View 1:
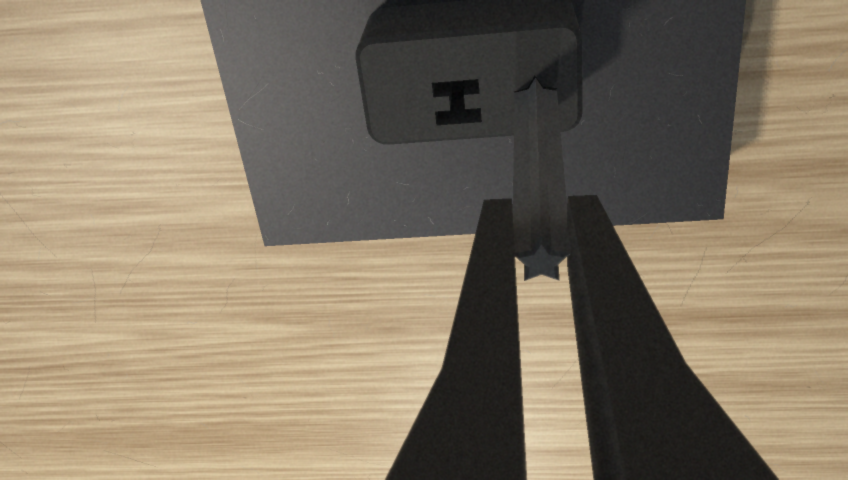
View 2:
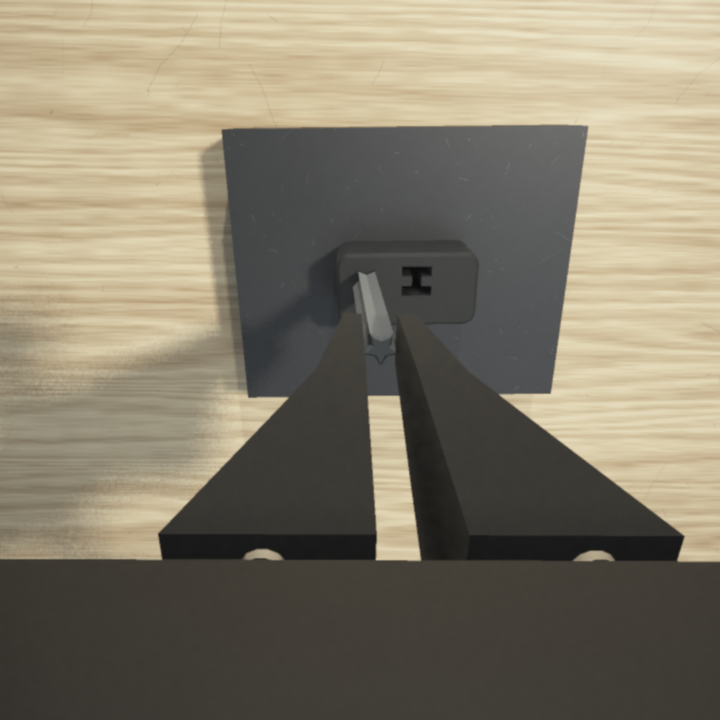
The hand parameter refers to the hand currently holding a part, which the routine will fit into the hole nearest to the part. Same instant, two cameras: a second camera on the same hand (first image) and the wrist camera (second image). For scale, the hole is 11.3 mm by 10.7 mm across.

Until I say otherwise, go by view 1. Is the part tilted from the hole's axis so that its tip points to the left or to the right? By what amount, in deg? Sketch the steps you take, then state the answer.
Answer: Tip at [535, 97]
50 mm back along its center line: [539, 197]
If it were straight, that would be at [548, 193]
The difference has a component of 9.1 px to the left
At about 4.93 px/mm, that's 9.1 / 4.93 = 1.8 mm
Its tail end leans asin(1.8 / 50) = 2° that way, so its tip points to the right
So: Right, 2 degrees
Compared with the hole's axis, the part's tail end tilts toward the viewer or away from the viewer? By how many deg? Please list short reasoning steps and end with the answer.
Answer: If it were straight, the part would be seen about 23° from end-on
It's seen about 24° from end-on
Its tail end leans 24 - 23 = 1° away from the viewer, so its tip points toward the viewer
So: Away, 1 degree
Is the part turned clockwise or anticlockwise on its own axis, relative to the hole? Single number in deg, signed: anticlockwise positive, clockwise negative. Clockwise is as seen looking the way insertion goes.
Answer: -1
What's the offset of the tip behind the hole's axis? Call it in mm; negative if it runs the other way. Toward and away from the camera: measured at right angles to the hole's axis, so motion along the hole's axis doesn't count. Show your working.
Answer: View 1: tip at [535, 97], hole at [535, 96]
View 2: tip at [366, 282], hole at [366, 281]
Let g be the gap along the axis, d the offset away from view 1's camera, and s the offset to the right in view 1
s ≈ 0.0 mm
In view 1 it looks 0.1 mm out along the axis: 0.39 g + 0.92 d = 0.1
In view 2 it looks 0.1 mm out along the axis: 0.27 g - 0.96 d + 0.01 s = 0.1
Solving: g = 0.3 mm, d = 0.0 mm
So: 0.0
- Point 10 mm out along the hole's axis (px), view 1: [537, 112]
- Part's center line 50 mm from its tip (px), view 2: [375, 322]
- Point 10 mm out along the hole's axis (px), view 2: [366, 288]
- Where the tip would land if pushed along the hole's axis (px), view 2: [366, 281]
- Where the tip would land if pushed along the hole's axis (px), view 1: [535, 96]
